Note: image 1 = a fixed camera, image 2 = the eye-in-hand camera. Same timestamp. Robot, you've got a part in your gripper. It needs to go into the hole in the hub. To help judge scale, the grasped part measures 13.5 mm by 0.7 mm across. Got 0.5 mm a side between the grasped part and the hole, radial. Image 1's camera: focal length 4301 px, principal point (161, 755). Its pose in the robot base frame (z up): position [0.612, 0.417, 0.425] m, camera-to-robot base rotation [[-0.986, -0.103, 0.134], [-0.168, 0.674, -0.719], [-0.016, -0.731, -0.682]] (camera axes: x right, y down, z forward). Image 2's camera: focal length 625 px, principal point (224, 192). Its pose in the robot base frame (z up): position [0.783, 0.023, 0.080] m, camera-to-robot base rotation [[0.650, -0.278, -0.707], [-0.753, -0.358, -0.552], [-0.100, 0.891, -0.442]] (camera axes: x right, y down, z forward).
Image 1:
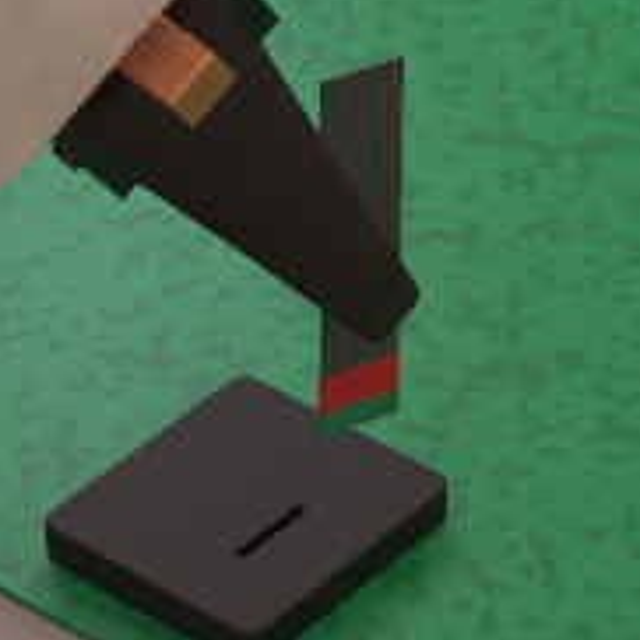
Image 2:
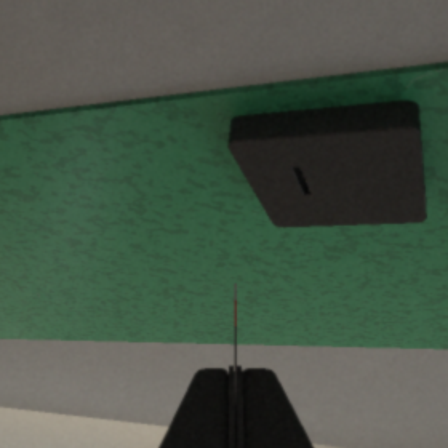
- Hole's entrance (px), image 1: (270, 530)
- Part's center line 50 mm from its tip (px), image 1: (361, 119)
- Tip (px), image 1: (358, 423)

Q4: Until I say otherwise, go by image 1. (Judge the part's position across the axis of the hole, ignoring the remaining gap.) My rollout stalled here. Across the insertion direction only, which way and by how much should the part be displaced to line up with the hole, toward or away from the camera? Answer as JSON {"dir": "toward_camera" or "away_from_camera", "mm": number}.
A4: {"dir": "away_from_camera", "mm": 8.2}

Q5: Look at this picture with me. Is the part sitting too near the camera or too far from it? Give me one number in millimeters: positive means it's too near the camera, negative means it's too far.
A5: +8.2 mm
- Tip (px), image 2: (235, 290)
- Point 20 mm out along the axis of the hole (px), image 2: (297, 257)
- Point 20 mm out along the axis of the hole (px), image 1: (270, 427)

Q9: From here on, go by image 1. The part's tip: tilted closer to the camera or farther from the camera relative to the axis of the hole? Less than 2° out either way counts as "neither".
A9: Closer

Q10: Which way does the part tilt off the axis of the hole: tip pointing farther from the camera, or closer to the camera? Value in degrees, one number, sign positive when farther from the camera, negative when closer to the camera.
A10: -6
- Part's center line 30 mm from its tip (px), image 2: (235, 424)

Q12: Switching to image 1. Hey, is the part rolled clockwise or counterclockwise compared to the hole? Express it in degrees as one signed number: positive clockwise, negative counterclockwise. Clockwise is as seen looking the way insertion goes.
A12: 17

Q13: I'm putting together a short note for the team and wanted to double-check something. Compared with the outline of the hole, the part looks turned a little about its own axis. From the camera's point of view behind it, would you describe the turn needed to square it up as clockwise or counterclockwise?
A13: Counterclockwise
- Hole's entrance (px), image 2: (301, 181)

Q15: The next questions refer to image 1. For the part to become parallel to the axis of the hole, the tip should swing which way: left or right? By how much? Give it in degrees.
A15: 0°
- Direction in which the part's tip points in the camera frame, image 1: [0.02, 0.80, 0.60]
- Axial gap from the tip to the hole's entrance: 27.4 mm
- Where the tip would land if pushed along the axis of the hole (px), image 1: (355, 566)

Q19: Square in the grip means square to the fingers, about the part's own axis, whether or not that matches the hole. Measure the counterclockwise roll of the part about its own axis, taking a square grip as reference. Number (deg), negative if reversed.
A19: 0
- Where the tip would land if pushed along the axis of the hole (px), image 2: (245, 188)
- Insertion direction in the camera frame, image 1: [0.02, 0.73, 0.68]
